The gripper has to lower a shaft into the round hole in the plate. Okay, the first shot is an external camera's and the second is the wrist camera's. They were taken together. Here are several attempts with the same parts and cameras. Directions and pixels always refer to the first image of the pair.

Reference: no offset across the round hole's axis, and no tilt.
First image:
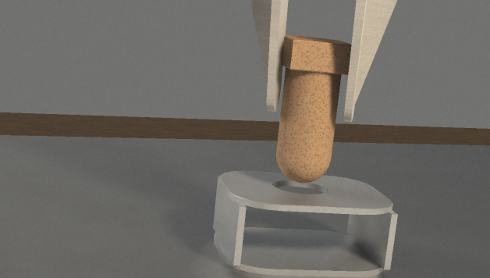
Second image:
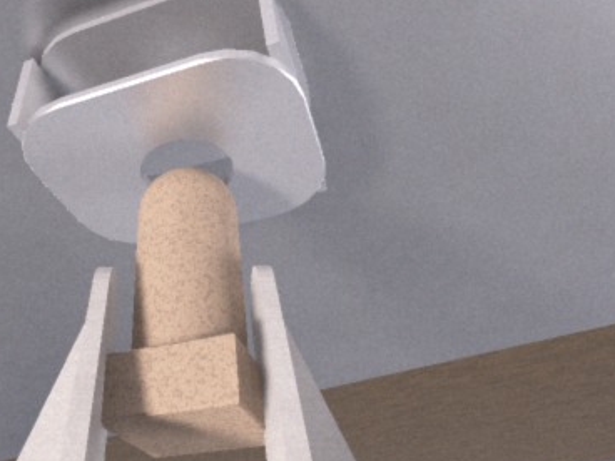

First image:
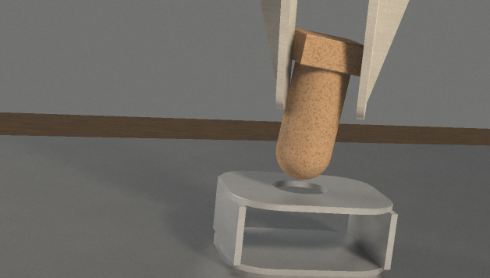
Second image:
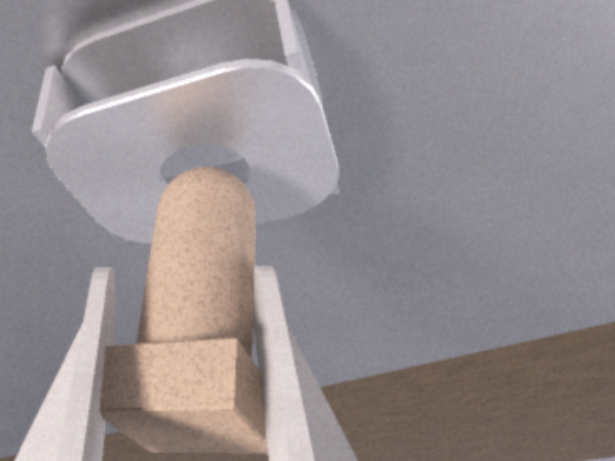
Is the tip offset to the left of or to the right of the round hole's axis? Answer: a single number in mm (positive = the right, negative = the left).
-2
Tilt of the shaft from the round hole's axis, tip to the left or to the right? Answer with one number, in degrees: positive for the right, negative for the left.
-6
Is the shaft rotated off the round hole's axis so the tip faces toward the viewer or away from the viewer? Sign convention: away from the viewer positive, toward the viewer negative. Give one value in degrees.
1
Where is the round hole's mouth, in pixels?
[300, 187]
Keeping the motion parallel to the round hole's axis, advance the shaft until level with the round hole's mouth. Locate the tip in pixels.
[296, 189]
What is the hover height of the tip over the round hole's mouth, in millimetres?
5 mm

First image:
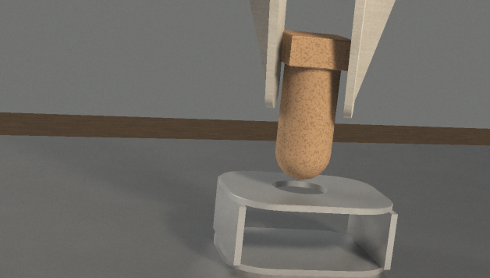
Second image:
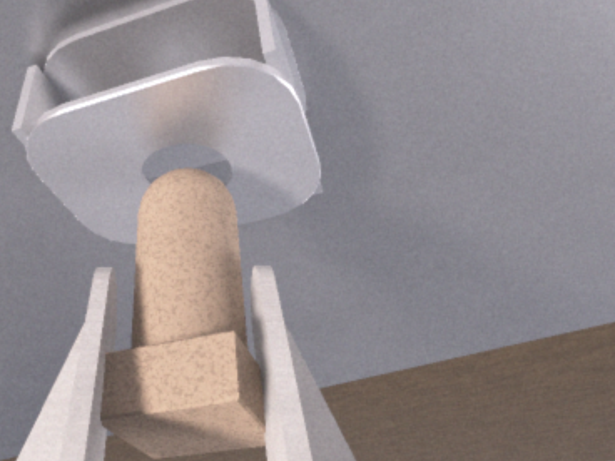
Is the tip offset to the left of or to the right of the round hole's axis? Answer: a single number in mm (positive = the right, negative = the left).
0
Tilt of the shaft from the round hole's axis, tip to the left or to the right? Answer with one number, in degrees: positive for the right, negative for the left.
0
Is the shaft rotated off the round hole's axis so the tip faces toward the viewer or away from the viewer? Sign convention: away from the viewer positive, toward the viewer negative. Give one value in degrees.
1
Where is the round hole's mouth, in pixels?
[300, 187]
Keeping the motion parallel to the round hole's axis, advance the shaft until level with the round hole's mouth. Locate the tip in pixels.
[299, 188]
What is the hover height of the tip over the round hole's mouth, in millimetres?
5 mm

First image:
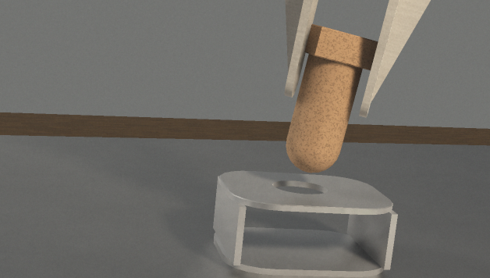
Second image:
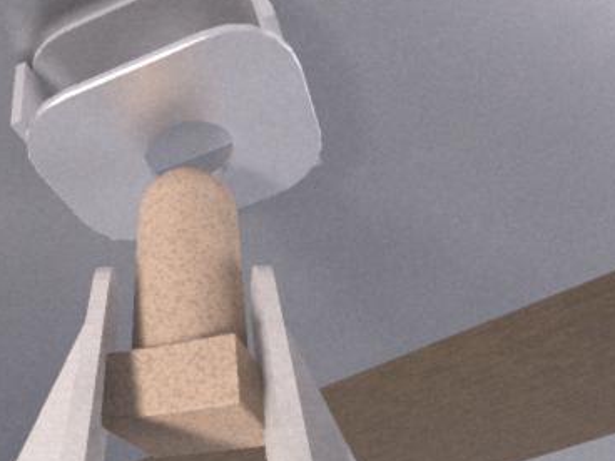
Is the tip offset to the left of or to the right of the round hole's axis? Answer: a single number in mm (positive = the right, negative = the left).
2
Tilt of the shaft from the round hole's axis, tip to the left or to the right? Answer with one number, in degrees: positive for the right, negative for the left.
-8
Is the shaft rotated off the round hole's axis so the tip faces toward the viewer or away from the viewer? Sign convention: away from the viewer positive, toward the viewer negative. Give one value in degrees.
-3
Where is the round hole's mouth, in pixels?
[300, 187]
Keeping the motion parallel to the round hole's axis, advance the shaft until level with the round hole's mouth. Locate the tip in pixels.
[304, 187]
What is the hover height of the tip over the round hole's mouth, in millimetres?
8 mm

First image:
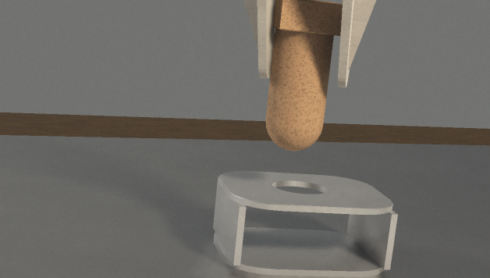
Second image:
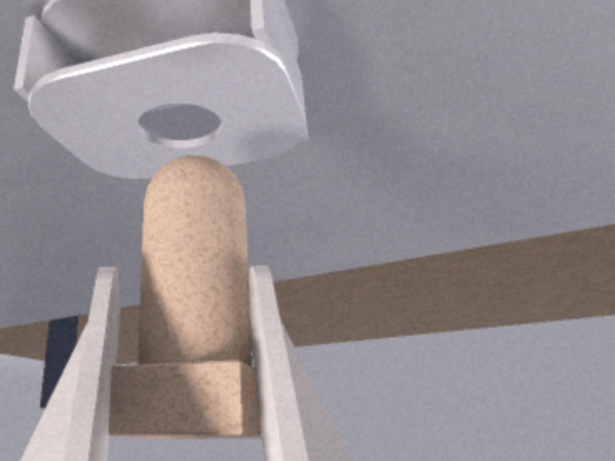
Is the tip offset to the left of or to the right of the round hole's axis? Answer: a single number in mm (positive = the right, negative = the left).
-6
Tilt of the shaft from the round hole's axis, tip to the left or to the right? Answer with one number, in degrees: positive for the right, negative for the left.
0
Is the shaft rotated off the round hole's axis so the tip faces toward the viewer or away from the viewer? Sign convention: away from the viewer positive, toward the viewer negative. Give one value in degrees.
0
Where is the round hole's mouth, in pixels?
[300, 187]
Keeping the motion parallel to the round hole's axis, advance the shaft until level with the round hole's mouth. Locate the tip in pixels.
[286, 193]
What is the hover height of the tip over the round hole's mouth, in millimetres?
20 mm
